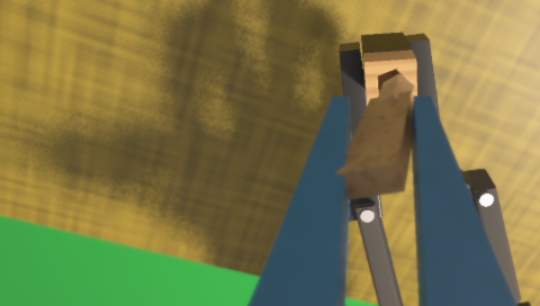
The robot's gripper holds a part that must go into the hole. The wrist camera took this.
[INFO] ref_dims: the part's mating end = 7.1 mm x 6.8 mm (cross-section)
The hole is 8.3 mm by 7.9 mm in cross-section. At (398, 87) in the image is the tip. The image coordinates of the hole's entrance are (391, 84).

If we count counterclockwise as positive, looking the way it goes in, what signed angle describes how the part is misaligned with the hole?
13°

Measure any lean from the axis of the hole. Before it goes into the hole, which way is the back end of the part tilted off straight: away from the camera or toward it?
The back end is tilted 4° away from the camera.

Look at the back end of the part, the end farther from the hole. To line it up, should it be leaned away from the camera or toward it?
Toward it

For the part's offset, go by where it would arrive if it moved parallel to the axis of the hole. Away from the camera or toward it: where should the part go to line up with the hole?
Away from it

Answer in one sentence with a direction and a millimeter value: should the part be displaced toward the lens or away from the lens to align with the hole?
It should be displaced 4 mm away from the lens.

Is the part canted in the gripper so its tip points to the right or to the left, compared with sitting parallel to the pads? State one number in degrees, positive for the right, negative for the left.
9

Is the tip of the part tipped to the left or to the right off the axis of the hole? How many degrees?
Right, 14°

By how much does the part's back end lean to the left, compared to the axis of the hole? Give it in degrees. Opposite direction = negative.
14
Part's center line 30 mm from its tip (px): (377, 157)
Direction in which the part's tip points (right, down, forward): [0.16, -0.51, 0.85]
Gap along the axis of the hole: 18 mm
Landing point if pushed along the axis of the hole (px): (392, 67)
